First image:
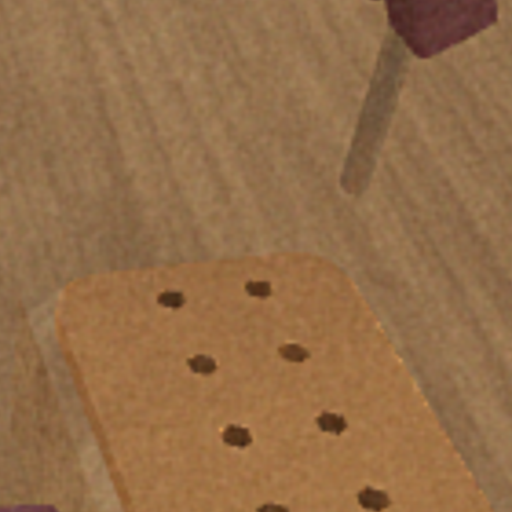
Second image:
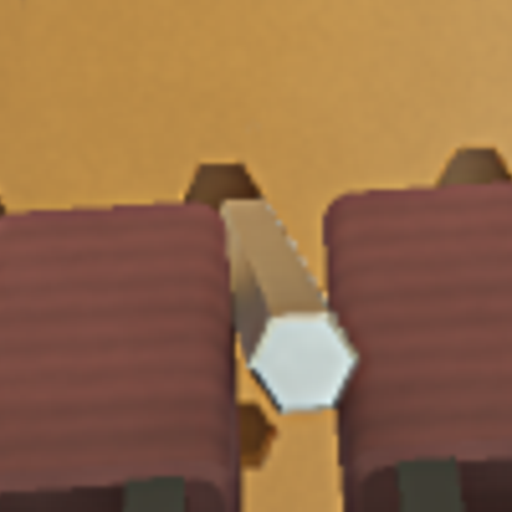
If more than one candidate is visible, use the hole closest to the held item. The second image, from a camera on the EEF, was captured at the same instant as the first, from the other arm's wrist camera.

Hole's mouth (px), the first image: [294, 351]
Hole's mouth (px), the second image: [223, 198]
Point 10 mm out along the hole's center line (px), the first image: [308, 299]
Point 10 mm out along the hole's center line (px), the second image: [223, 217]

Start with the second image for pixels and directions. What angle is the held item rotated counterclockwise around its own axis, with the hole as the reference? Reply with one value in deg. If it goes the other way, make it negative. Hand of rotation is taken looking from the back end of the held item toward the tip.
0
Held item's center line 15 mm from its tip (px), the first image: [385, 86]
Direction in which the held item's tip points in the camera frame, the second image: [-0.13, -0.14, 0.98]

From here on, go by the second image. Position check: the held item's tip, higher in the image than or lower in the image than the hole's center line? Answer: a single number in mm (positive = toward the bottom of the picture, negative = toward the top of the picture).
-1

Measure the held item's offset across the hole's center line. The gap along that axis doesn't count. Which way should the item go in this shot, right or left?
It should go left.

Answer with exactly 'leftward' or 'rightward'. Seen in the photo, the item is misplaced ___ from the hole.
rightward
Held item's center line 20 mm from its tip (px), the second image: [266, 278]
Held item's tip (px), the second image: [247, 233]
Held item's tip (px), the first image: [352, 187]

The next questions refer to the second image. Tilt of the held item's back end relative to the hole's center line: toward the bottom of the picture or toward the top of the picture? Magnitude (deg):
1 degree up

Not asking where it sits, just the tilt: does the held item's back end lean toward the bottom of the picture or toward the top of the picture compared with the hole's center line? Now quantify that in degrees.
1 degree up
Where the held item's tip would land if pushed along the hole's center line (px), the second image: [240, 173]
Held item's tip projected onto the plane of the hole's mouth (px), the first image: [305, 355]

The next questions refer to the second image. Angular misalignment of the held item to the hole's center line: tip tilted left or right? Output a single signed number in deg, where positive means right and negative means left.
-2

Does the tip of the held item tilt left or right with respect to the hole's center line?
Left
